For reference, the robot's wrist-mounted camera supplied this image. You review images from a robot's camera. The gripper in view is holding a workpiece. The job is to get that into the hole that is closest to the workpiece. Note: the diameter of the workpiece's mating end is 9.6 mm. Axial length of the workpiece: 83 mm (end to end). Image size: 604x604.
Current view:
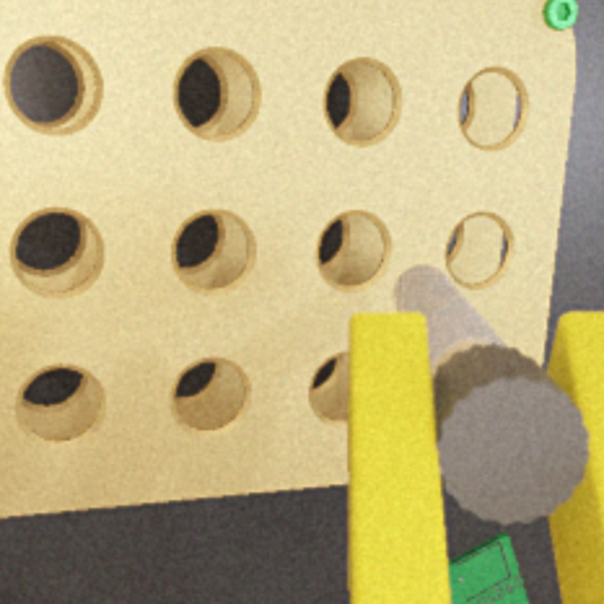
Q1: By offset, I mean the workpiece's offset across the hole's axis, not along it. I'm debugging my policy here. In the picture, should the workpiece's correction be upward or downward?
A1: Upward

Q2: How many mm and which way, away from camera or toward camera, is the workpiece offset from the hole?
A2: 1.1 mm away from the camera.

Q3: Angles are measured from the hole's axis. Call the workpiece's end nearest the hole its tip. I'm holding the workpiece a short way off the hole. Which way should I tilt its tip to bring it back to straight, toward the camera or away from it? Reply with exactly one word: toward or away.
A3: toward
